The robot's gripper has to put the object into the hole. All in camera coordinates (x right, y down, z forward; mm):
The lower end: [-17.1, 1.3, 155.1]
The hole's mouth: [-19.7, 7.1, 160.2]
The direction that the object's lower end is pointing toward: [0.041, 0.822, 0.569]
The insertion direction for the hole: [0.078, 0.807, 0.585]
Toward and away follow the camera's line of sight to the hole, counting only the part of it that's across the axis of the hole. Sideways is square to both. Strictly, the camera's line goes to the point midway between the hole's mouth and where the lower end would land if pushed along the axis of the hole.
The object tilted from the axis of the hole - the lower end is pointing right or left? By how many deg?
Left, 2°
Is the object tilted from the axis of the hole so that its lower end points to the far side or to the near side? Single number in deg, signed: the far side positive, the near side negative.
-1
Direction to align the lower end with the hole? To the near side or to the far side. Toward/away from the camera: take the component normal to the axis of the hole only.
Far side
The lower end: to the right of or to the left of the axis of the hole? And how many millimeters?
Right, 3.0 mm
